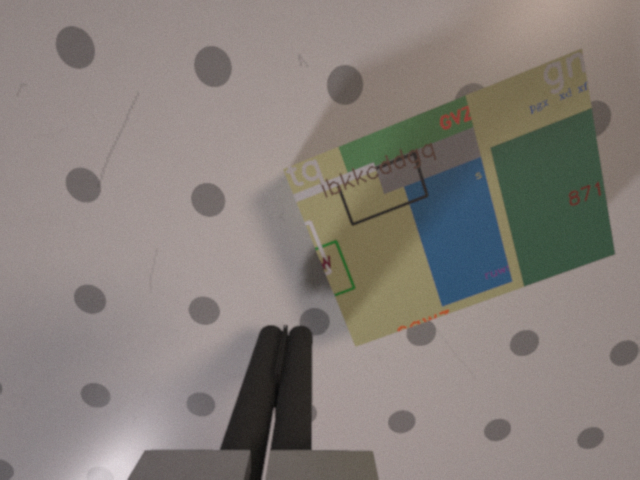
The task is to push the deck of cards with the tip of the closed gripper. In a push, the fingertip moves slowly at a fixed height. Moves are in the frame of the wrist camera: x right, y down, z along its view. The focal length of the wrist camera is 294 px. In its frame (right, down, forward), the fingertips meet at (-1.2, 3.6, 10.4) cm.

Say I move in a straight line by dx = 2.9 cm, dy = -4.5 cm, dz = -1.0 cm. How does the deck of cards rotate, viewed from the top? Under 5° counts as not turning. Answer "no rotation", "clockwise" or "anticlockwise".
clockwise

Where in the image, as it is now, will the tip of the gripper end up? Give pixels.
(371, 213)

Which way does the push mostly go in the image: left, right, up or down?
up

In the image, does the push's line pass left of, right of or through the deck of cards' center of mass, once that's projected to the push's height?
Left of it

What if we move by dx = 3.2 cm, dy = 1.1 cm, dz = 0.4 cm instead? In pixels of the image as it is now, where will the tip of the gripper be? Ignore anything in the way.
(374, 370)
